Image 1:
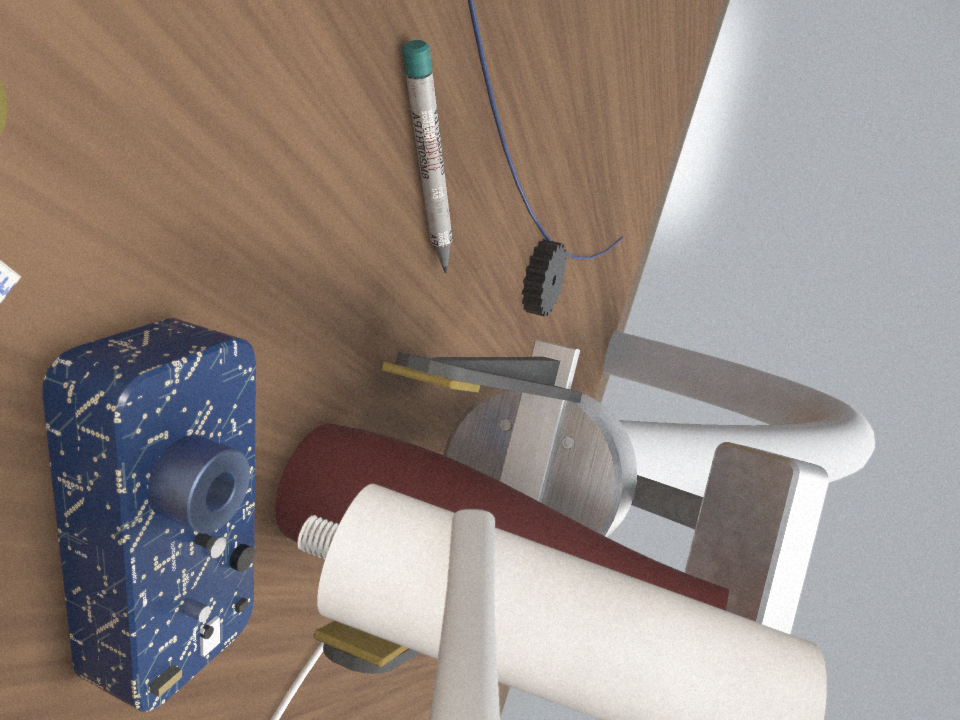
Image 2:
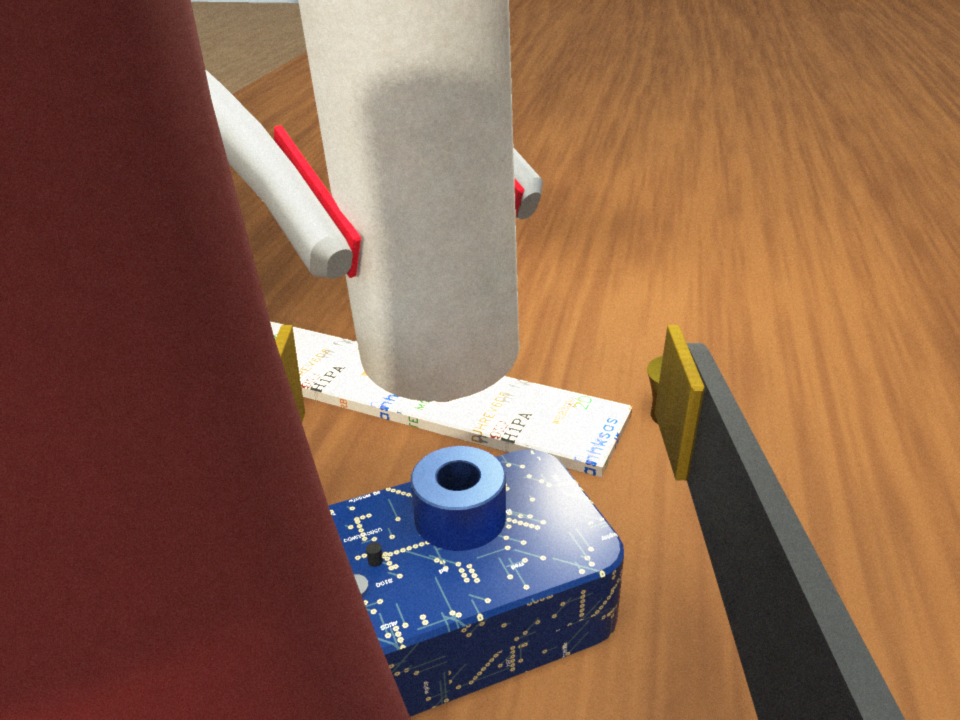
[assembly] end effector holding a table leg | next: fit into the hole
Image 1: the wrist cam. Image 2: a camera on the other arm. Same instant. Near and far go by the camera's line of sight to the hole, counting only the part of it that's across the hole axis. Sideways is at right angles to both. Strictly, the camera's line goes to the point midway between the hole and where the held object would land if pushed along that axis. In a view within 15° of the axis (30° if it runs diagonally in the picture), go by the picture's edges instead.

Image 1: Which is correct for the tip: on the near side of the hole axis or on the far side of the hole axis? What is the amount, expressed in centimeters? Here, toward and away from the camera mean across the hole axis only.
Far side, 0.2 cm
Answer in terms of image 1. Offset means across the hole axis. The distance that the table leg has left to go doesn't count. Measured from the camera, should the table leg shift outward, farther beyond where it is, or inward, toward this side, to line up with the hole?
Inward
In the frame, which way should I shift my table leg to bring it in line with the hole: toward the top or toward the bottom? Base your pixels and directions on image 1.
top
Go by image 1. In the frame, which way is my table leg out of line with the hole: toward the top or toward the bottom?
bottom
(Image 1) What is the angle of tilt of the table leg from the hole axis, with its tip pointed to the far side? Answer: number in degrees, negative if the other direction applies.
-8
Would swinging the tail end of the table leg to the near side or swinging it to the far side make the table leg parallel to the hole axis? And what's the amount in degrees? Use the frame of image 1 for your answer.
Near side, 8°
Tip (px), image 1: (306, 532)
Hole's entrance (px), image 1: (221, 491)
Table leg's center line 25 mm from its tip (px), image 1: (413, 571)
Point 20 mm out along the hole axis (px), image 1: (294, 521)
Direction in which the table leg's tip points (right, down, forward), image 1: [-0.94, -0.28, 0.19]
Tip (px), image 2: (443, 389)
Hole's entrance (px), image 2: (458, 475)
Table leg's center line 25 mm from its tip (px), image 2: (433, 281)
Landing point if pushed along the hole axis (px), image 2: (449, 479)
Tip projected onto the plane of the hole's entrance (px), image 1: (223, 498)
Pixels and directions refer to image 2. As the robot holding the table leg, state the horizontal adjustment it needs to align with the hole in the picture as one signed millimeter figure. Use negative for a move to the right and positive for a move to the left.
-2 mm
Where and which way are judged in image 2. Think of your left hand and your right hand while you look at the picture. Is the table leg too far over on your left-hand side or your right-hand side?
It's too far over on the left-hand side.
